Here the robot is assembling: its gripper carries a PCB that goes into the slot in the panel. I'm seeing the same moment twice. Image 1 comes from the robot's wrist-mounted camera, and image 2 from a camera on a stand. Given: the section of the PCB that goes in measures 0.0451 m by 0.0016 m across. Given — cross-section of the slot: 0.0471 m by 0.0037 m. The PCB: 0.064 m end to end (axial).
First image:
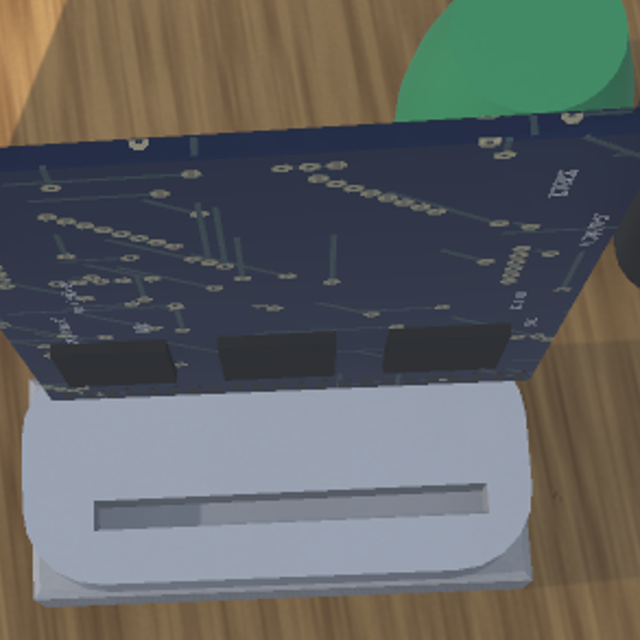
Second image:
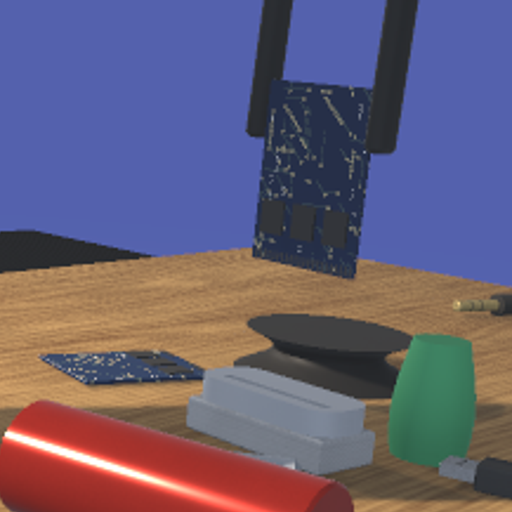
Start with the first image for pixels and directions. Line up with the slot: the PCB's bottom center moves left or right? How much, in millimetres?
Left, 0.5 mm
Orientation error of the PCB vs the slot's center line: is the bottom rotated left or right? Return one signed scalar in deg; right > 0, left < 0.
0
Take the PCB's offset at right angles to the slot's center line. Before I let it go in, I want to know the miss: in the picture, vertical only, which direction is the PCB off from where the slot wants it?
Up
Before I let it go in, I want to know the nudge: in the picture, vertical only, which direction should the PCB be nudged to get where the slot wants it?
Down
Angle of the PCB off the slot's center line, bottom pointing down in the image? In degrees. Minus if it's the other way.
0
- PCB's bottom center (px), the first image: (286, 383)
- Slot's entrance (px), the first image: (288, 507)
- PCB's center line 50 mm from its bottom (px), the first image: (275, 216)
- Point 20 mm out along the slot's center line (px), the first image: (285, 479)
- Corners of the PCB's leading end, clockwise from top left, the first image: (55, 385), (524, 364), (525, 381), (55, 401)
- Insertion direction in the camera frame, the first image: [0.13, 0.22, 0.97]
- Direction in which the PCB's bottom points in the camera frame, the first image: [0.13, 0.22, 0.97]
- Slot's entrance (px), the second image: (275, 390)
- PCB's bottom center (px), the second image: (301, 268)
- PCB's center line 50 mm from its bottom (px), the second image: (318, 124)
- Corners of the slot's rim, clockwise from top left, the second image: (223, 375), (230, 374), (332, 407), (325, 408)
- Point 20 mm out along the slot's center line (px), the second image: (282, 336)
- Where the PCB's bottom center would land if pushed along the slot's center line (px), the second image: (287, 389)
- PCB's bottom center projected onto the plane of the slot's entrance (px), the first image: (291, 463)
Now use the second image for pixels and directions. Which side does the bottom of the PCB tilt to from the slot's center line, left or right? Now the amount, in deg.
0 degrees
